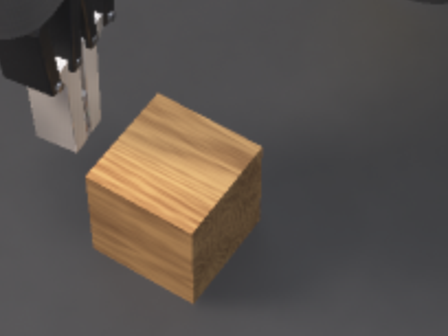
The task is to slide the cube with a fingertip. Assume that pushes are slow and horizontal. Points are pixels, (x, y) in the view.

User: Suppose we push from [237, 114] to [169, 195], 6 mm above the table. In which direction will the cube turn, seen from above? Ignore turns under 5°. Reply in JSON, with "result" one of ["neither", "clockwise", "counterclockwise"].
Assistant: {"result": "counterclockwise"}
